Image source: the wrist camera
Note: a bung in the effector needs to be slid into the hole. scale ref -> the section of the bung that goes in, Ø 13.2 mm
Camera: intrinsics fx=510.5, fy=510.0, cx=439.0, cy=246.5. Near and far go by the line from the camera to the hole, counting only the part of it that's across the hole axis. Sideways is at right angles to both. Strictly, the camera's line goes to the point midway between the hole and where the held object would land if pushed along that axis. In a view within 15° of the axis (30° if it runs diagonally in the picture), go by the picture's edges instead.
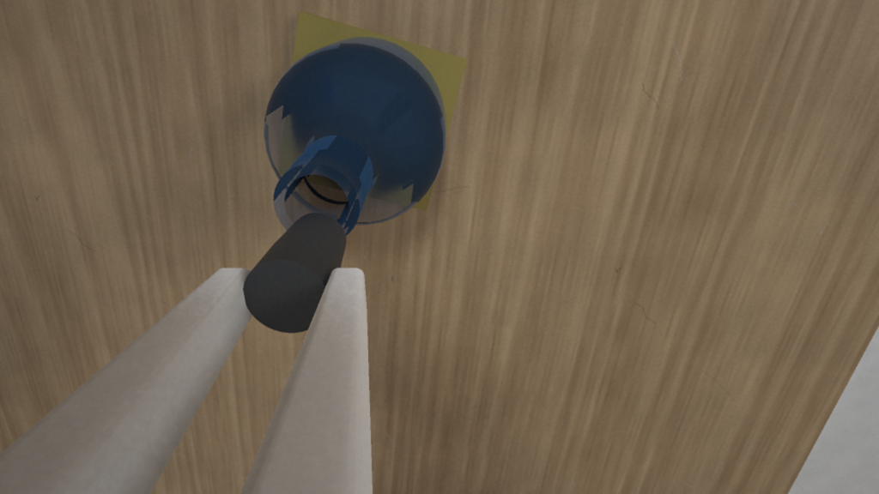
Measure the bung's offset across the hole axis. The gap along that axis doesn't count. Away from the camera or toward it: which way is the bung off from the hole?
away

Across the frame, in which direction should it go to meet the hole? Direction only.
left

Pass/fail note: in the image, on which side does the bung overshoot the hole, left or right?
Right

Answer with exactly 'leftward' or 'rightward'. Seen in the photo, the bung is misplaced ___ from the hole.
rightward
